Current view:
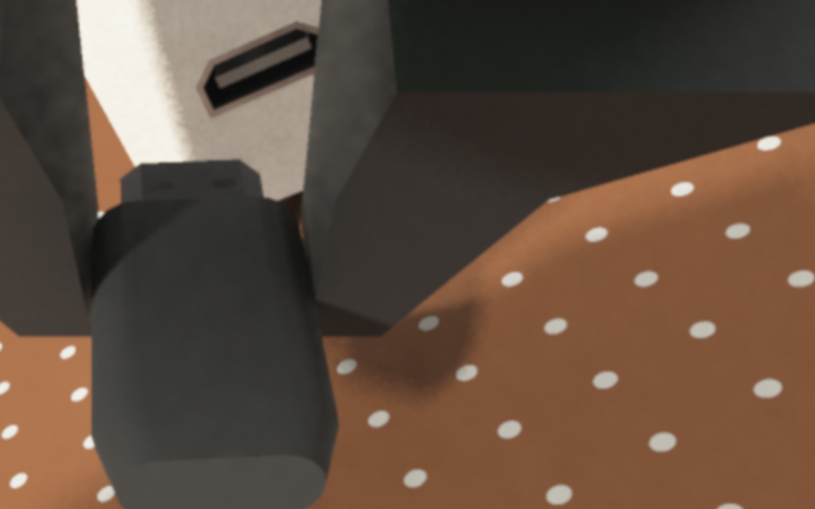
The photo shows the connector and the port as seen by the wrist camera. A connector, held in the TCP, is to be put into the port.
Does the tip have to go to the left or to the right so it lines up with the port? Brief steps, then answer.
Tip at (190, 178), port at (263, 66)
Gap along the axis ≈ 21.4 mm
Pushed straight in, it lands at (186, 83)
Its miss has a component of 78.1 px to the left
Scale that way ≈ 8.83 px/mm
Offset = 78.1 / 8.83 = 8.8 mm
So: right
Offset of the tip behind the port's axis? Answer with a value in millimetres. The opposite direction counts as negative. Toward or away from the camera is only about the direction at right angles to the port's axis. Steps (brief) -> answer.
Tip at (190, 178), port at (263, 66)
Gap along the axis ≈ 21.4 mm
Pushed straight in, it lands at (186, 83)
Its miss has a component of 8.7 px away from the viewer
Scale that way ≈ 8.37 px/mm
Offset = 8.7 / 8.37 = 1.0 mm
So: 1.0
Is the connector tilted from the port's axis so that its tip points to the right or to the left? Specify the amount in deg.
left, 2°
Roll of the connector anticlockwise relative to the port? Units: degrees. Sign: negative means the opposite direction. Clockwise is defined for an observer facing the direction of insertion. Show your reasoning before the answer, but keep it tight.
Across its tip, its midline runs from (120, 181) to (259, 176)
Matched to the port, that would run from (127, 205) to (254, 151)
So it's rolled about 24° clockwise
So: -24
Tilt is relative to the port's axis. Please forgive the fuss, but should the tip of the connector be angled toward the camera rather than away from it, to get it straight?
No
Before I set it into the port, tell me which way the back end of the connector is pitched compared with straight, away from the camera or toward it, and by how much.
Away from the camera by 5°
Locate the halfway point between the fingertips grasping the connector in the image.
(199, 274)
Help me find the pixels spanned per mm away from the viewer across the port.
8.4
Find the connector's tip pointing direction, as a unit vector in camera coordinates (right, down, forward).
[-0.07, -0.72, 0.69]
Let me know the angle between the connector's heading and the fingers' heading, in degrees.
73°
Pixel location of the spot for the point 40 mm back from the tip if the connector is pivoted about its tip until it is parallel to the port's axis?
(200, 450)
